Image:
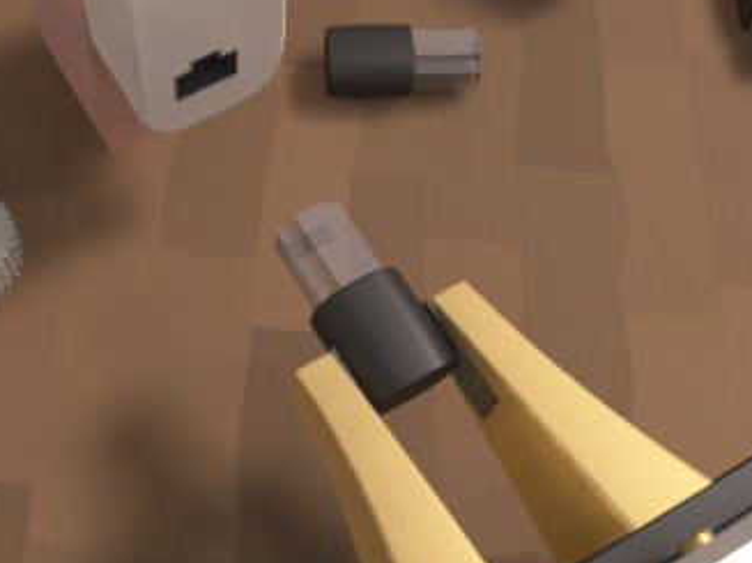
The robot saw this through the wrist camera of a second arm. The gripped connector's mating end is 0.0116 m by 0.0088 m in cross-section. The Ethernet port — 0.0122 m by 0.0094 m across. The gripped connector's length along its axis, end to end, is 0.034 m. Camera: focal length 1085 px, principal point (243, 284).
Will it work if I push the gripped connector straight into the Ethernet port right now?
Yes. It's lined up and straight, so guide it straight in.
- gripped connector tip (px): (304, 223)
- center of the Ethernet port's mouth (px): (206, 75)
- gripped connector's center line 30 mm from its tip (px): (402, 370)
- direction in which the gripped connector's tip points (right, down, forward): [-0.50, -0.80, 0.34]
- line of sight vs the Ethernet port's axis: 60°
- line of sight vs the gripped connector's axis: 69°

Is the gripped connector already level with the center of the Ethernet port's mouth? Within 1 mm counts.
no
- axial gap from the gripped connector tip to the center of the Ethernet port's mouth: 33.9 mm
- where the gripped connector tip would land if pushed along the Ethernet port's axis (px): (206, 74)
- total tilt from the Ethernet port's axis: 0°
